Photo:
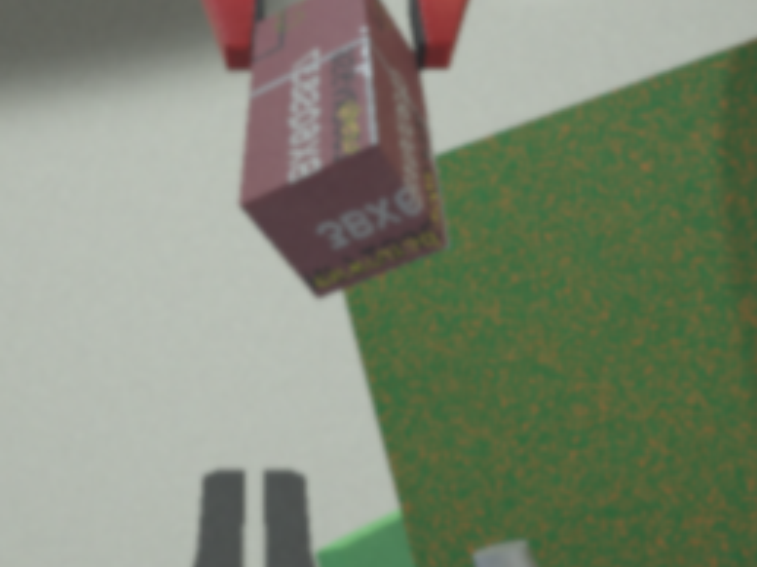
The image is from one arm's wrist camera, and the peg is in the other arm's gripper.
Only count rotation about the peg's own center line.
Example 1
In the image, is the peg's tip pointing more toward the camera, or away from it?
toward

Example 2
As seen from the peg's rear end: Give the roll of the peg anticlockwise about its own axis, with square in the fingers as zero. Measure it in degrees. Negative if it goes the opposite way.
-30

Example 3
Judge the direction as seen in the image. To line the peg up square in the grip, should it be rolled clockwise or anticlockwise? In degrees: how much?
clockwise, 30°

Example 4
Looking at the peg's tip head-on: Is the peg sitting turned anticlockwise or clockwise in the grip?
anticlockwise

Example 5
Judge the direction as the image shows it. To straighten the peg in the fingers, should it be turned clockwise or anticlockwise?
clockwise
